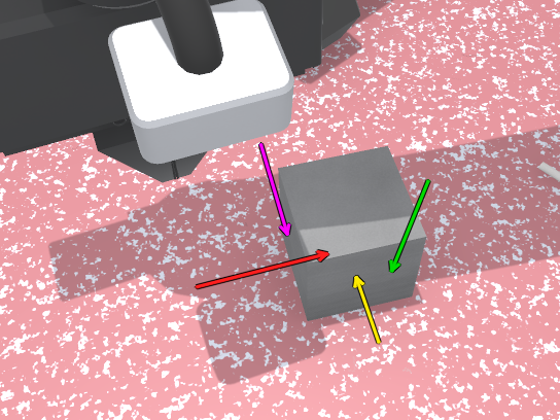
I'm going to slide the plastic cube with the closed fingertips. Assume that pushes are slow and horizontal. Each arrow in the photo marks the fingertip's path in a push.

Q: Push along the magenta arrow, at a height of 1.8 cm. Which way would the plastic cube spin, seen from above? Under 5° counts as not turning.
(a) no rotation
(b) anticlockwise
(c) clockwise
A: b
